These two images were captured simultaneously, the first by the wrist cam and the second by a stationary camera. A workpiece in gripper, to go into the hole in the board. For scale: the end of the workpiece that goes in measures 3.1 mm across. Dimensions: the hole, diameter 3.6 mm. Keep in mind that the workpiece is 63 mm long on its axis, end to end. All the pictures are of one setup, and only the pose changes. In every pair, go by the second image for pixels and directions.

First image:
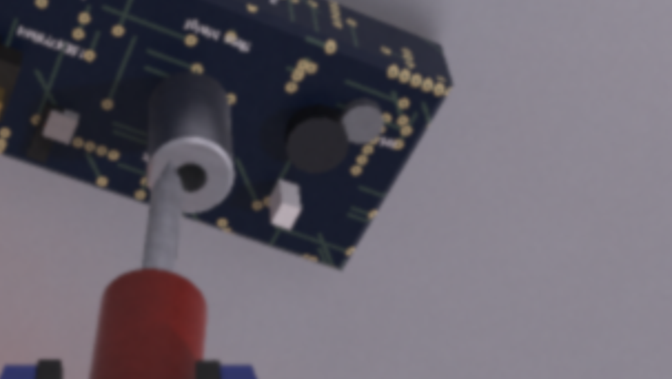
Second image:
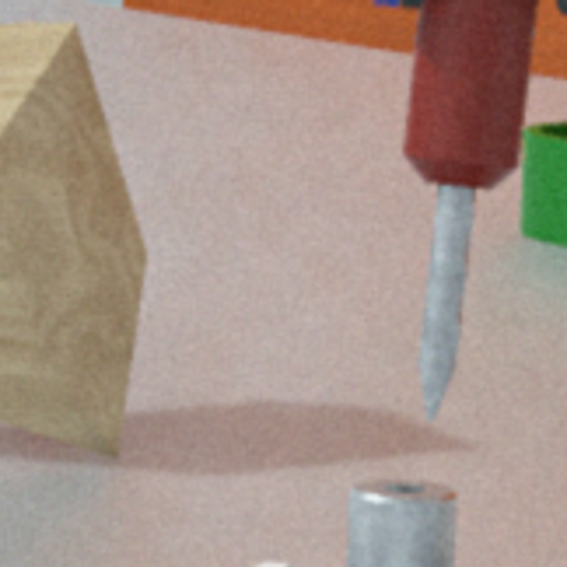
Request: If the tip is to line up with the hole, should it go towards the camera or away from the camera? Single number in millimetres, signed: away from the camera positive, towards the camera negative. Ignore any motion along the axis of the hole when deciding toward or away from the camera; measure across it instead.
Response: 6.1

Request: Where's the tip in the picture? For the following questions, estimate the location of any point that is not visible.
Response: (430, 421)

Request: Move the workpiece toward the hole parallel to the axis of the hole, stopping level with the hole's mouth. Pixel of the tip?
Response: (427, 503)

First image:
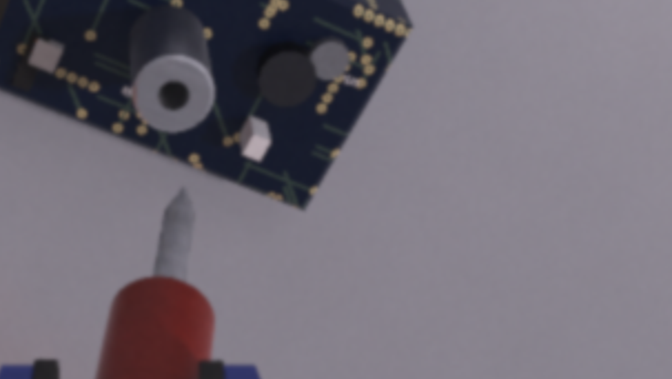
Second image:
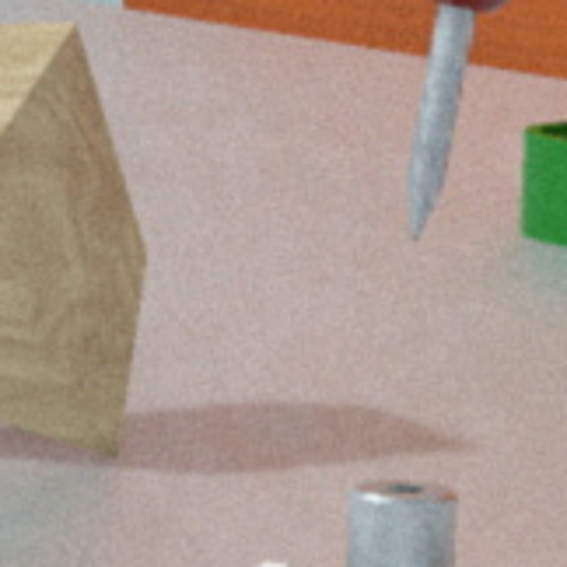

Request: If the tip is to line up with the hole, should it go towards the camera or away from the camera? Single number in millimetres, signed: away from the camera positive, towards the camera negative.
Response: -0.1

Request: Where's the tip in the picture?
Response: (414, 240)

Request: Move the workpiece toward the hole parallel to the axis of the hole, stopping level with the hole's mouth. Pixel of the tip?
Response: (404, 488)

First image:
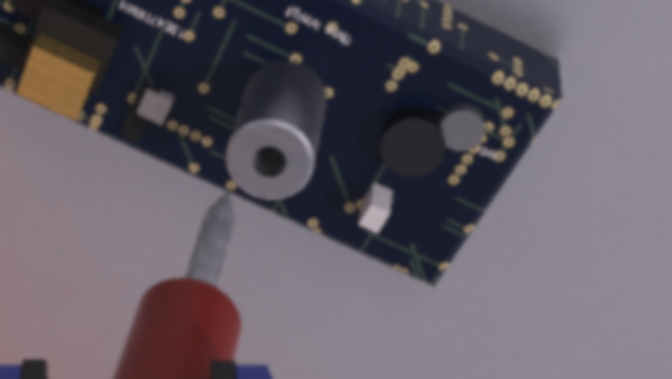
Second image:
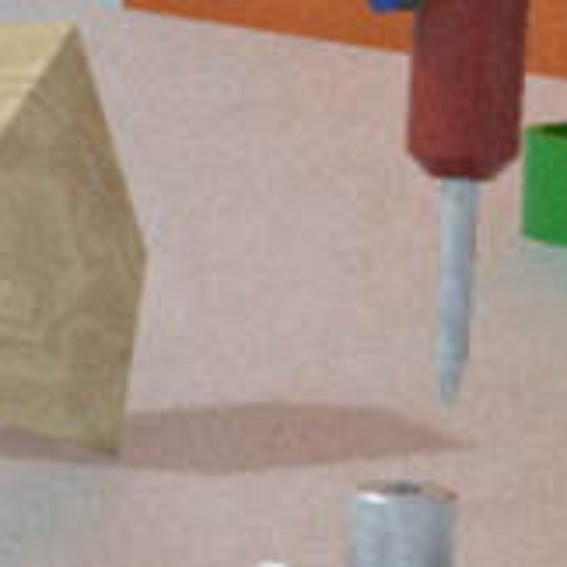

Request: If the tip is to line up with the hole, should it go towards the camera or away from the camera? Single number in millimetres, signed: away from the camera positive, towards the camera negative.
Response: -0.2

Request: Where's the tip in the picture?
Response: (447, 410)

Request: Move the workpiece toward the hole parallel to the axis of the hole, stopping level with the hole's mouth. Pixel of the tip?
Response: (443, 490)

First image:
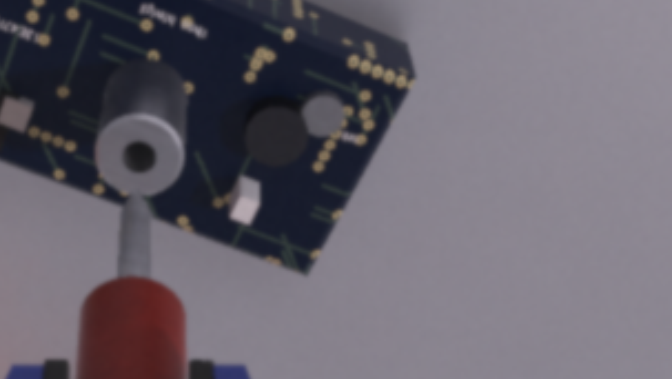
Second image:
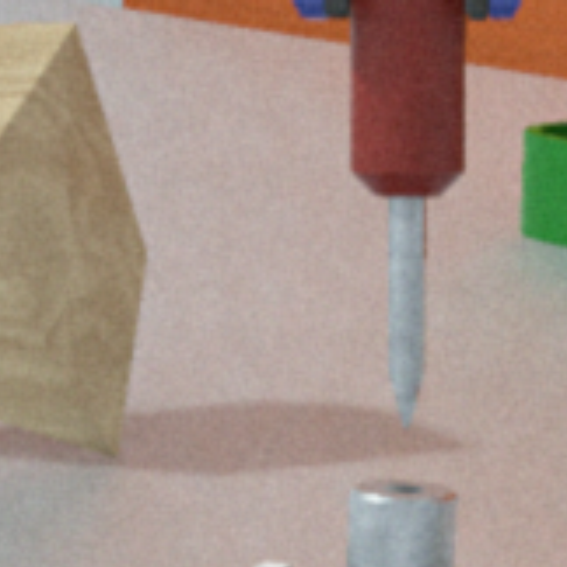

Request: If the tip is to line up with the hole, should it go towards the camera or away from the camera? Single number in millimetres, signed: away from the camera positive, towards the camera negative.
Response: -1.1

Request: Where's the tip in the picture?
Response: (406, 427)

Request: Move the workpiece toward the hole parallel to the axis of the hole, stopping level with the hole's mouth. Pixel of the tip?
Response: (404, 486)
